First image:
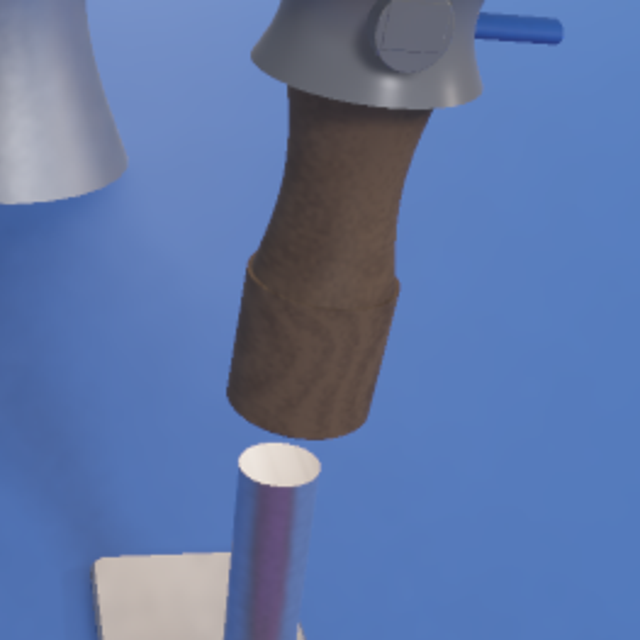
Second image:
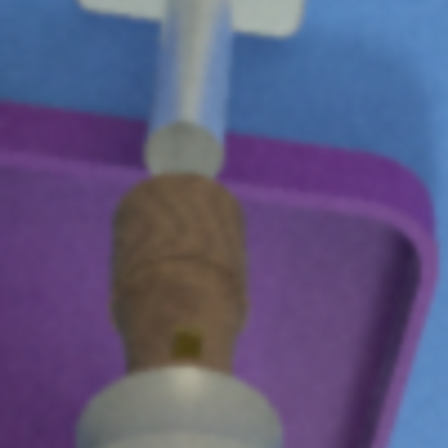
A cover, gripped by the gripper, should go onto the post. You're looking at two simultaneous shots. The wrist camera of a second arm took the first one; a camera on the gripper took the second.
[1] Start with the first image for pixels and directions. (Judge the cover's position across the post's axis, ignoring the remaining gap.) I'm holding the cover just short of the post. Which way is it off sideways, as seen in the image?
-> Right.
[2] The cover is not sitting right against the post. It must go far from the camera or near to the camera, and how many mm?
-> Far from the camera, by 3 mm.
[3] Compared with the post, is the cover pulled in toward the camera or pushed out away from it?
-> Pulled in
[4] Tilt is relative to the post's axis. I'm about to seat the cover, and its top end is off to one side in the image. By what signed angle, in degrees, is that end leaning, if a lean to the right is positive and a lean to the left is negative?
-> 4°
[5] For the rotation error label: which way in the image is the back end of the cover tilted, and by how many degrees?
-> Right, 4°
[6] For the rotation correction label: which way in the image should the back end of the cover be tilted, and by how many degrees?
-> Left, 4°
